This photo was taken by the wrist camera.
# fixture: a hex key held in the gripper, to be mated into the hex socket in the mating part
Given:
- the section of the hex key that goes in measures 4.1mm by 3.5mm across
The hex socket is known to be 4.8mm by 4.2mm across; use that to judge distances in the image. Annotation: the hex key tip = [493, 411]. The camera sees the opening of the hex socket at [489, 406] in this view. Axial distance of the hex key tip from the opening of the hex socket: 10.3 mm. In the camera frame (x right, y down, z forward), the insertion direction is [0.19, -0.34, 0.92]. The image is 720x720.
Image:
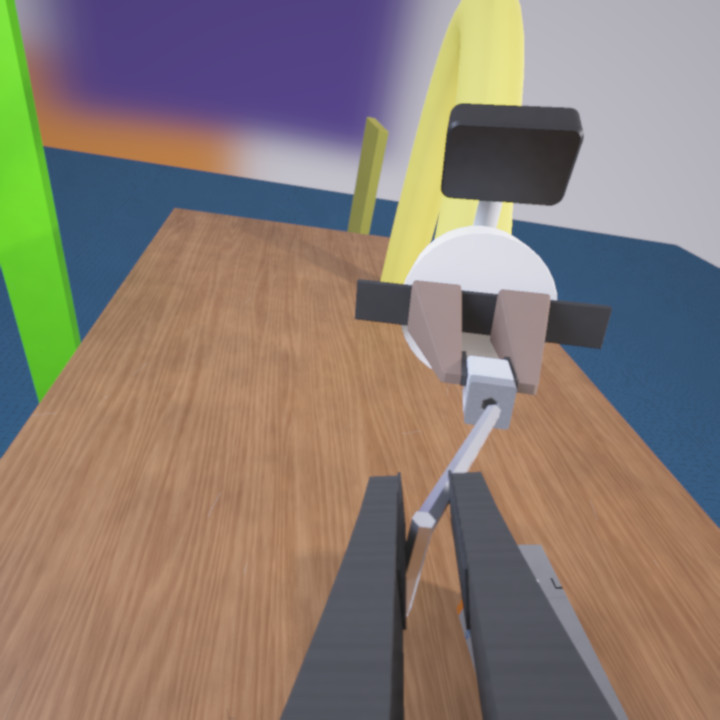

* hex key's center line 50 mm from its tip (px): [431, 512]
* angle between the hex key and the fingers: 23 deg
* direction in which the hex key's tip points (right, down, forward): [0.47, -0.27, 0.84]
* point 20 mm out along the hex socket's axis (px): [495, 439]
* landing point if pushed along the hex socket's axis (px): [490, 395]
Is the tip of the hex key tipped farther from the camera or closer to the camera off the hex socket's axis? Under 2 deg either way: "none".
farther
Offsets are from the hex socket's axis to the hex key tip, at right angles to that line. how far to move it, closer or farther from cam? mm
farther, 3.3 mm
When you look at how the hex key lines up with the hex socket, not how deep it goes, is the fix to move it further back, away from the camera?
Yes
